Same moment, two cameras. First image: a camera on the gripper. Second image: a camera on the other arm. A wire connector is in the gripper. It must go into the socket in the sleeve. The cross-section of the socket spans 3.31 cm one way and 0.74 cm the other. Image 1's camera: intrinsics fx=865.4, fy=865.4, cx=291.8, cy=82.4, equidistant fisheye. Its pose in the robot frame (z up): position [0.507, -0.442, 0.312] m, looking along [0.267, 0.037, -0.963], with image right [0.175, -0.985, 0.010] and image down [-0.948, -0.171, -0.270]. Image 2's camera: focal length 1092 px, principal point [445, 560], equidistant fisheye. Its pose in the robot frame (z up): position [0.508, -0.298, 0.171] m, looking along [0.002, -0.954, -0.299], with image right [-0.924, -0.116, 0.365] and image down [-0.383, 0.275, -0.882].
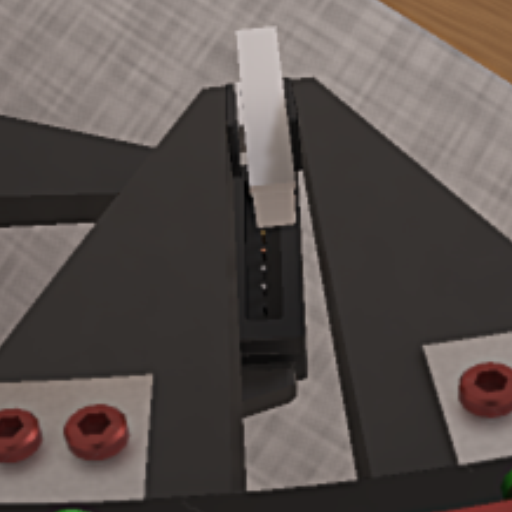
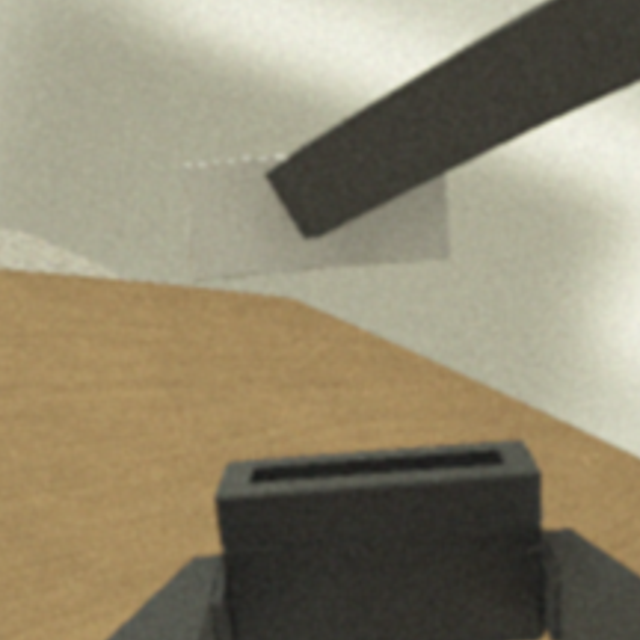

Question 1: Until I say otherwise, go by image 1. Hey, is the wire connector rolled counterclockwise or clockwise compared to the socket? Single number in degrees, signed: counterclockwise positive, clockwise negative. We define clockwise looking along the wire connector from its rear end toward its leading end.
4
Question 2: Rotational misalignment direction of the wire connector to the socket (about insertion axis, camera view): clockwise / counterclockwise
counterclockwise
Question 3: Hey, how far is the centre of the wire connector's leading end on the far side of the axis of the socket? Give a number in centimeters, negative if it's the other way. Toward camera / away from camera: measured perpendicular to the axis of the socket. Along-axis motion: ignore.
0.5
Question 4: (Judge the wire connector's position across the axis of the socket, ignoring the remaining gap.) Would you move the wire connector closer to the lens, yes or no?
Yes
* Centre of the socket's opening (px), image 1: [262, 246]
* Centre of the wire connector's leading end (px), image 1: [268, 150]
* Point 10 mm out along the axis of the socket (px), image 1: [259, 221]
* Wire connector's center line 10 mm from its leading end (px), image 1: [265, 116]
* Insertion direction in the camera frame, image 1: [0.04, 0.64, 0.77]
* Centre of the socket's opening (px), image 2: [376, 465]
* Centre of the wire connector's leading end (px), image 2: [321, 266]
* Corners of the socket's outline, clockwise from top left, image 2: [252, 467], [498, 448], [506, 465], [248, 484]
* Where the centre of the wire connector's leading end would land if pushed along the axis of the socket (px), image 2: [336, 462]
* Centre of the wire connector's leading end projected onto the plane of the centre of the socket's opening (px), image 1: [275, 223]
